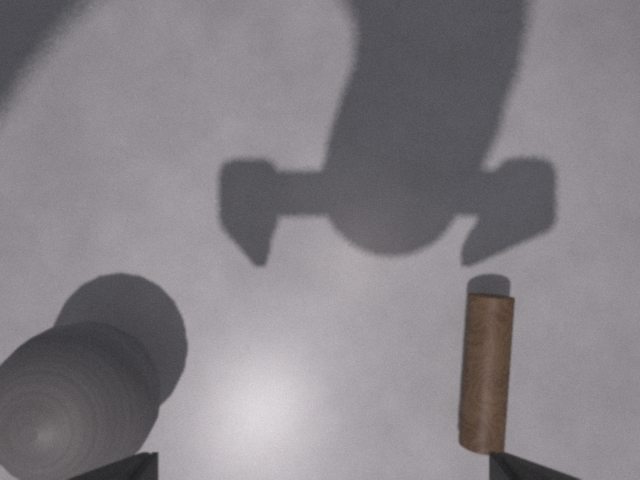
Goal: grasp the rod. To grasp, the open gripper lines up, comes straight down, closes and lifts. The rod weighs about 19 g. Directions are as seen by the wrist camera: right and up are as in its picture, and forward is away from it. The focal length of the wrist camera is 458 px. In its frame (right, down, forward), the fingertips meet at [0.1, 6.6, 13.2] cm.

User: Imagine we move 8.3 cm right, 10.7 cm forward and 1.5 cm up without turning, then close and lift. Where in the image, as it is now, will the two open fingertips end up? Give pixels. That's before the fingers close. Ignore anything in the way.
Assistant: [389, 337] and [571, 336]

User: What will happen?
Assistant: It's held firmly, and lifts cleanly.

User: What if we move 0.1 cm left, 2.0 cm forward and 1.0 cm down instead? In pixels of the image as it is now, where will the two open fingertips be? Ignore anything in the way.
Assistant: [177, 467] and [464, 467]

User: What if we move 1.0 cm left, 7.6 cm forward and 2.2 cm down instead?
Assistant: [195, 432] and [404, 431]
